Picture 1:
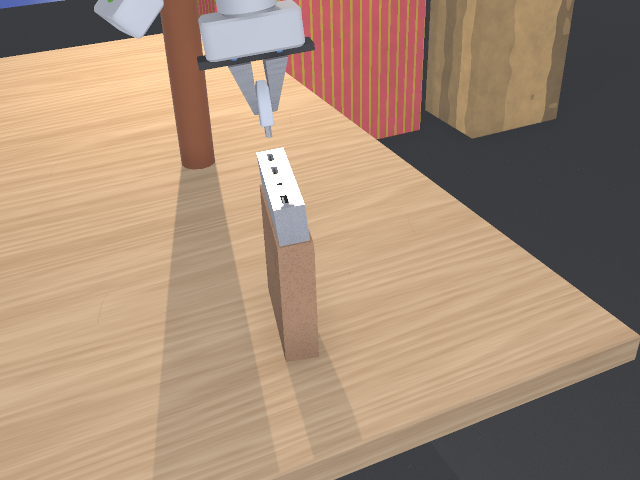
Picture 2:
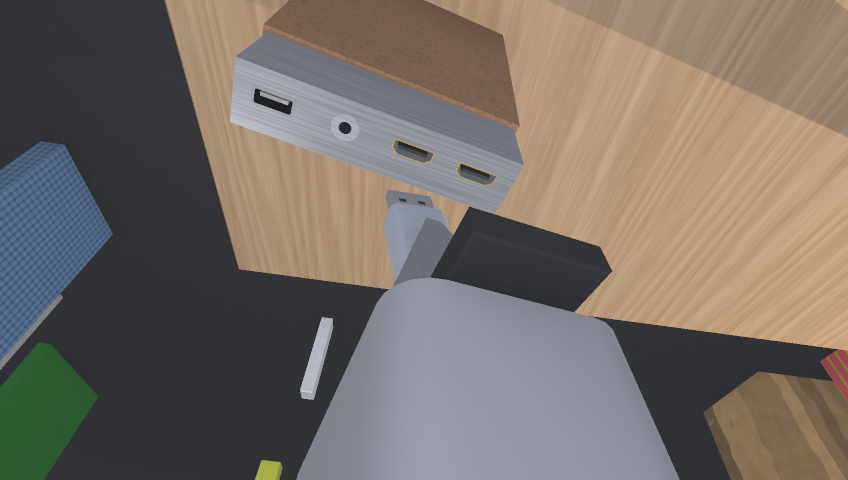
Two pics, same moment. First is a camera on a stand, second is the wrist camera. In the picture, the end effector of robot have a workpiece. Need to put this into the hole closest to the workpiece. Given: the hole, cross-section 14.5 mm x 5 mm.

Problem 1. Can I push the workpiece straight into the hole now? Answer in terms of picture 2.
No. Swing the workpiece's rear end 16 deg left and 6 deg to the near side, pivoting on its tip. Then push it straight in.
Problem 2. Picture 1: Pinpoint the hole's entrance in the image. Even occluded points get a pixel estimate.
[274, 170]
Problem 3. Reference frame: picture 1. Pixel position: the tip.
[269, 136]
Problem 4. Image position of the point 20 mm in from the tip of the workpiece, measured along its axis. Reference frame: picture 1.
[265, 111]
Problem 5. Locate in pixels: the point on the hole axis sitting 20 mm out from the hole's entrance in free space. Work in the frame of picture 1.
[271, 148]
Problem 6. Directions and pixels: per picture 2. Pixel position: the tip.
[407, 197]
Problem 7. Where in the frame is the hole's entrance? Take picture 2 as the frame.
[412, 152]
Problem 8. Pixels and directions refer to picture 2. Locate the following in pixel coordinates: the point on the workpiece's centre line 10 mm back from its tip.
[413, 220]
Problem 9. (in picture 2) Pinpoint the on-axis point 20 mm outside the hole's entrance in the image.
[408, 181]
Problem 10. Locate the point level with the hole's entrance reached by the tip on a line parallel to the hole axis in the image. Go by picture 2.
[412, 152]
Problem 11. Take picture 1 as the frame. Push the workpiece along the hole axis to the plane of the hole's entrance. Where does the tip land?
[274, 170]
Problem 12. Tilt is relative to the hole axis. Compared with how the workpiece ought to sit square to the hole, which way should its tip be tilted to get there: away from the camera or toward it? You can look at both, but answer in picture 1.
Away from the camera
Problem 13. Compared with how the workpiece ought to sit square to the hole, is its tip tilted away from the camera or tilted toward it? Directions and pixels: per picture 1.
Toward it
